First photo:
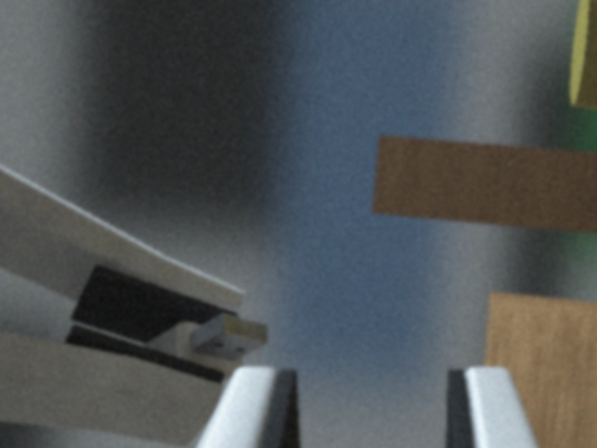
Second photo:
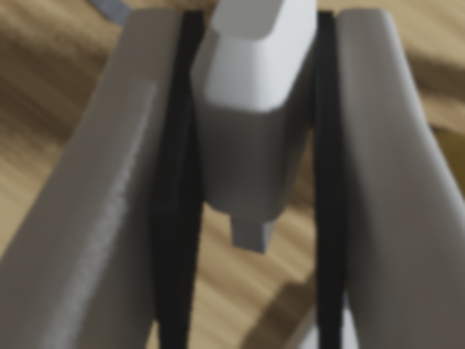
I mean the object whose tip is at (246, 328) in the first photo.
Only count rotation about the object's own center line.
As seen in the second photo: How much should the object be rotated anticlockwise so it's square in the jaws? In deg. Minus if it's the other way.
16
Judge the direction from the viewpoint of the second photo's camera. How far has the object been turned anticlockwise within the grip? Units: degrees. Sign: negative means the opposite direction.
-16
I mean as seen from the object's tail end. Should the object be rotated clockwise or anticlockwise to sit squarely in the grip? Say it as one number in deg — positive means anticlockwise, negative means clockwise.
16
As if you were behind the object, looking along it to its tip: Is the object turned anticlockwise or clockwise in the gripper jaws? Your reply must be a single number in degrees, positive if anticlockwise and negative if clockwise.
-16
